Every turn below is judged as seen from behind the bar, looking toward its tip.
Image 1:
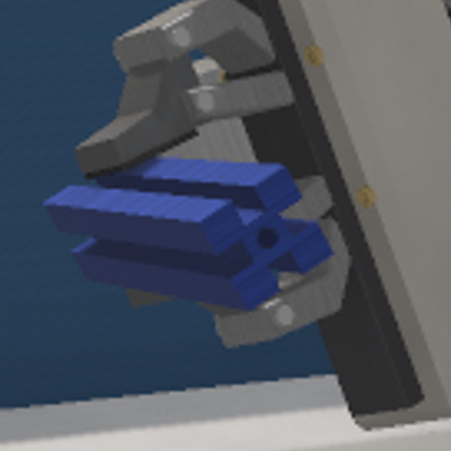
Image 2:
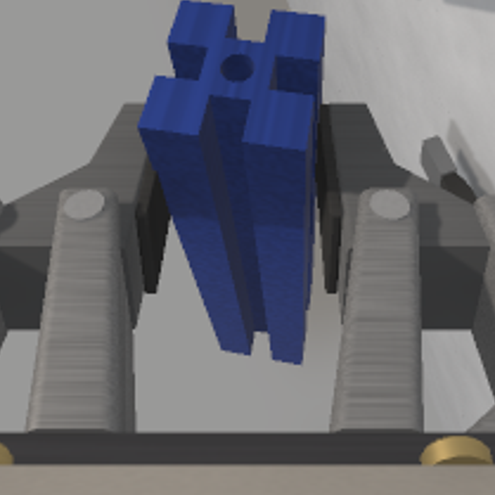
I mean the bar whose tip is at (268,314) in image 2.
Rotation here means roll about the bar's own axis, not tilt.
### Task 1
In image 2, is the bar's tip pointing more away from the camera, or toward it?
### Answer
away
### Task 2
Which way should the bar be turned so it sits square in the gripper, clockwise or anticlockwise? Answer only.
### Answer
anticlockwise
